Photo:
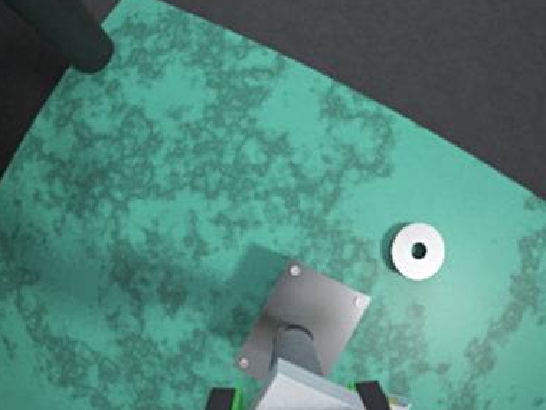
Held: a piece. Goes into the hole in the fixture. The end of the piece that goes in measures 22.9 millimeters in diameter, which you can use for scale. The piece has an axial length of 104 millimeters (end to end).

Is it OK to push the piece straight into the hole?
Yes. It's lined up and straight, so guide it straight in.
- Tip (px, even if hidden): [293, 348]
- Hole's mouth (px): [293, 343]
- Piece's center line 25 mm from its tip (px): [294, 361]
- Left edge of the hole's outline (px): [273, 342]
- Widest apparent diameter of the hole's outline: 40 px
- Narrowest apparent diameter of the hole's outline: 37 px
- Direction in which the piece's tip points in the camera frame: [-0.01, 0.24, 0.97]
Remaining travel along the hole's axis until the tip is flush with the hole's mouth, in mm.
Hard to tell from nearly end-on: about 8 to 32 mm. A side view would settle it.
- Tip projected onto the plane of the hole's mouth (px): [293, 343]
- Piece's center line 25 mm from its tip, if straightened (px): [294, 361]
